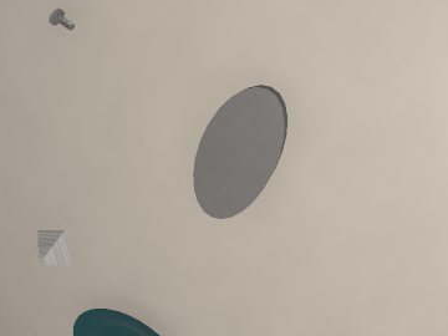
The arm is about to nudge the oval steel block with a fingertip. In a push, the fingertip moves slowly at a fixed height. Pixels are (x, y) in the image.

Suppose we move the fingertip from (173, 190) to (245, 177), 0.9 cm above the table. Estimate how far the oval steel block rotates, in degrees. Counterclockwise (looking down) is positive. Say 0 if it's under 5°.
28
